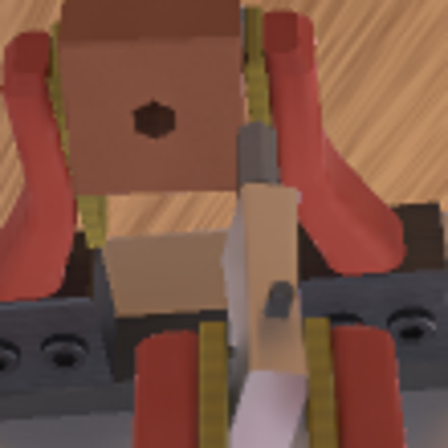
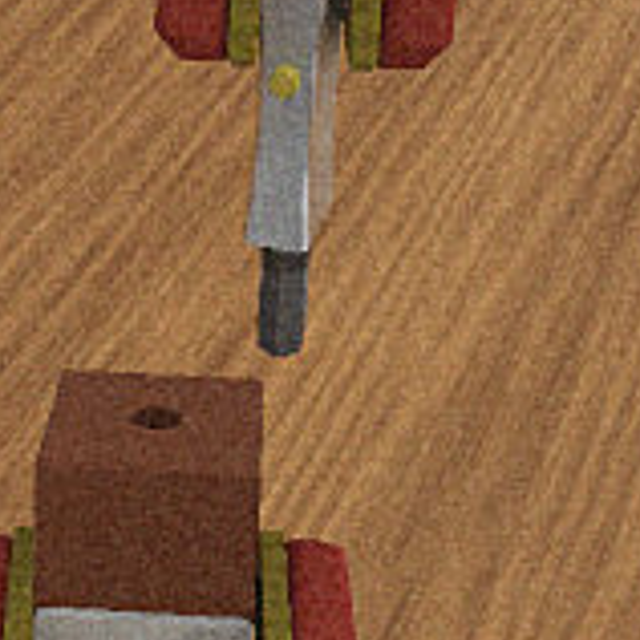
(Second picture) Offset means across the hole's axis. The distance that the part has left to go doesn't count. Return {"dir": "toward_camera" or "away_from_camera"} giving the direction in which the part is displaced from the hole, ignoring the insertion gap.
{"dir": "away_from_camera"}
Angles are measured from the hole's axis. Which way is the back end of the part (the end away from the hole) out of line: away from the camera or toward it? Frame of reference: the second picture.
Toward it
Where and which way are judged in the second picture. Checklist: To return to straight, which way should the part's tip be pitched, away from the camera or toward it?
The tip should be pitched 9° toward the camera.
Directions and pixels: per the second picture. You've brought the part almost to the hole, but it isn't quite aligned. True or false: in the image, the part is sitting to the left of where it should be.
False
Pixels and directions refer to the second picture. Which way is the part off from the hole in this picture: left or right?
right
